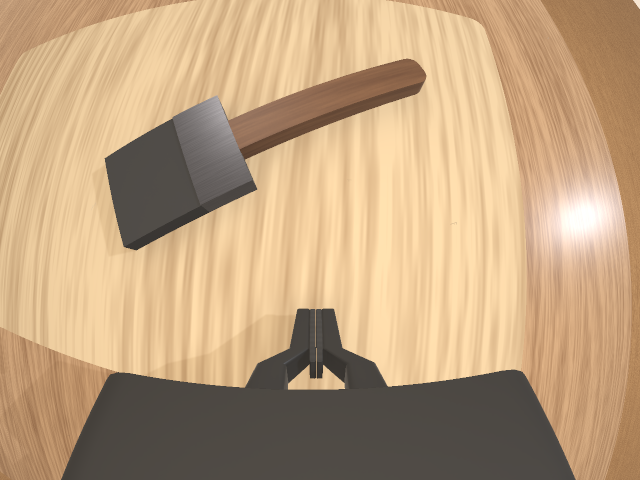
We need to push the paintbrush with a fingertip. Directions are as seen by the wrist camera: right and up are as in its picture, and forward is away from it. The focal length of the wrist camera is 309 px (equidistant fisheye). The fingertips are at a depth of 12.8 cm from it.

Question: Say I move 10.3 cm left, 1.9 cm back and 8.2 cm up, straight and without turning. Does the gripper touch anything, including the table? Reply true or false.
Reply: false

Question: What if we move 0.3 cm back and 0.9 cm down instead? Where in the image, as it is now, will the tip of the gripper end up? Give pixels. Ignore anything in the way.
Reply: (315, 340)
